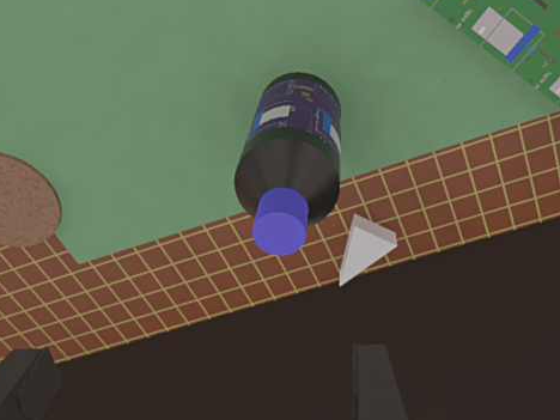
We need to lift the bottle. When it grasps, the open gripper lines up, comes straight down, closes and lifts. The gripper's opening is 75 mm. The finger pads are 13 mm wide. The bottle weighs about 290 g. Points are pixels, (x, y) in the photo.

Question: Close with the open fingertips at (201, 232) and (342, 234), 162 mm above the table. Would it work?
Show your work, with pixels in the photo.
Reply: Way in: clear.
The fingers overlap it by 3 mm from their tips.
Width at the pads: 27 mm
Once gripped, the pads press on it head-on.
Weight: about 290 g
Center of mass: (293, 150), 1 mm horizontally from the middle of where it's gripped
The pads can hold that.
Answer: Yes.
